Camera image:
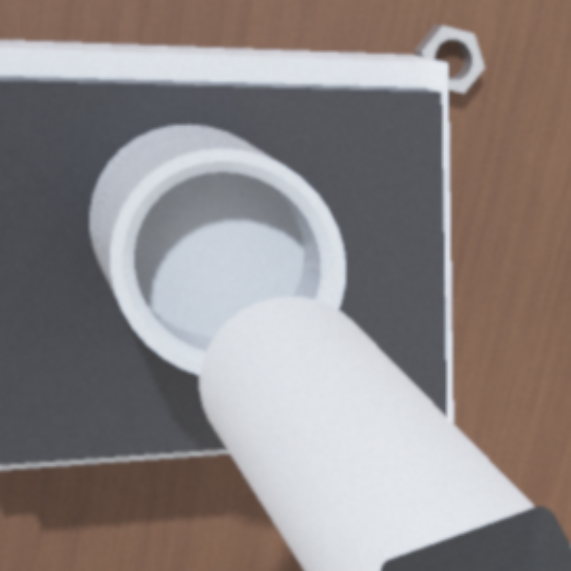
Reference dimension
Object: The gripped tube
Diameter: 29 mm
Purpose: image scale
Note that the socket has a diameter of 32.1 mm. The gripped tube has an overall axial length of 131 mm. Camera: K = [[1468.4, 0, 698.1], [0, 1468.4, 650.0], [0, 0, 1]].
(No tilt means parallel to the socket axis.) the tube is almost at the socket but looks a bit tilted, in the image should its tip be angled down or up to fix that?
its tip should be angled down.
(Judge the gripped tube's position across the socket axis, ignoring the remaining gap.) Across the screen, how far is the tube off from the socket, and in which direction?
3.4 mm to the right
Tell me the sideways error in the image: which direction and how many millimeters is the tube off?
Right, 3.4 mm
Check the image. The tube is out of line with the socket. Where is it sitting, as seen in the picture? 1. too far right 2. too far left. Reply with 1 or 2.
1
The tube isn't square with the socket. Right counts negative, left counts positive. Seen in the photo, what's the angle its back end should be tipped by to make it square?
3°
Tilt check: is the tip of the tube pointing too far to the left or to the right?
left
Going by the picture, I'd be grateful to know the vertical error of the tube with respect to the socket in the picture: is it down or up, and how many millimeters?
Down, 14.5 mm
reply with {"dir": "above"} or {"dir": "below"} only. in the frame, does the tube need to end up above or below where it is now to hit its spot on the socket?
{"dir": "above"}
